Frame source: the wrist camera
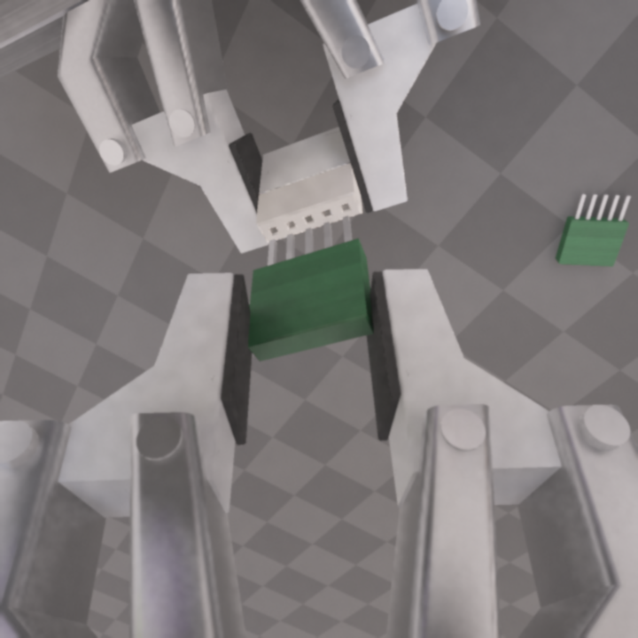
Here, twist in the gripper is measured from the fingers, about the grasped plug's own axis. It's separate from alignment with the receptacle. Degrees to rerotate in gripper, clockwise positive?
+21°
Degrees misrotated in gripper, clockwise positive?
-21°
